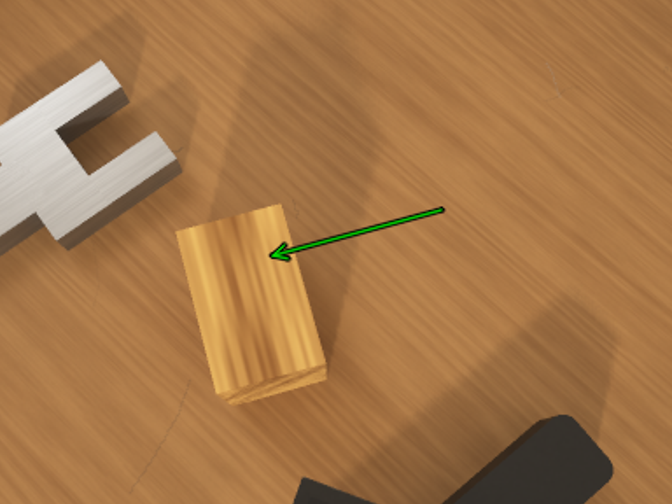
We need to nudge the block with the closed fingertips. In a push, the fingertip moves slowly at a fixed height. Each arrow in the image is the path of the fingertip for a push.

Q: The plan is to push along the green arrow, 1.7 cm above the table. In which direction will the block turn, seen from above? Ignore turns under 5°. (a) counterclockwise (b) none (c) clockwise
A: a

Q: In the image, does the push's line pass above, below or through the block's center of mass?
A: Above it

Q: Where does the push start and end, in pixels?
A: From (441, 209) to (272, 255)
